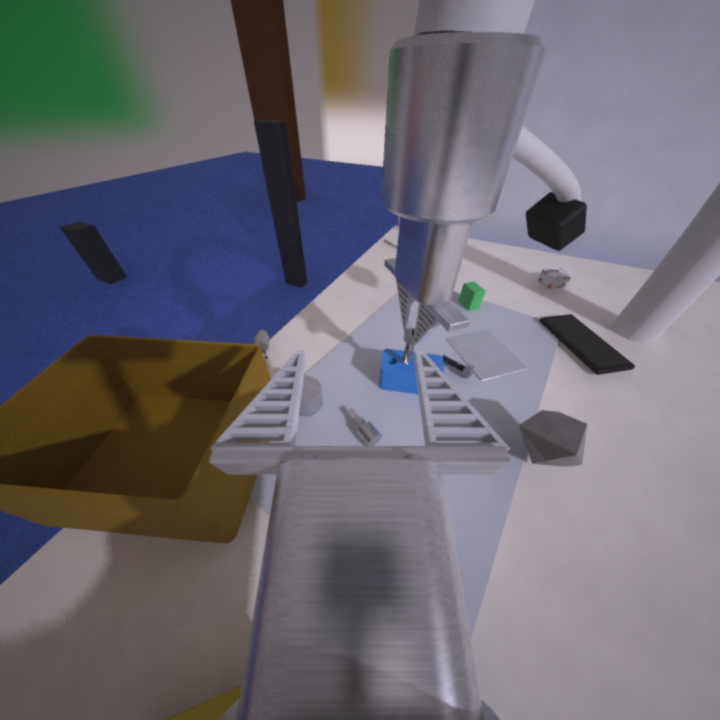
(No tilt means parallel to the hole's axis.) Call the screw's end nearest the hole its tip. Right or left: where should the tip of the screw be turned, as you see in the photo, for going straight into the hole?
right
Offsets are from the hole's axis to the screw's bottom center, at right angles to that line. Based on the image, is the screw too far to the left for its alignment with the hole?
No
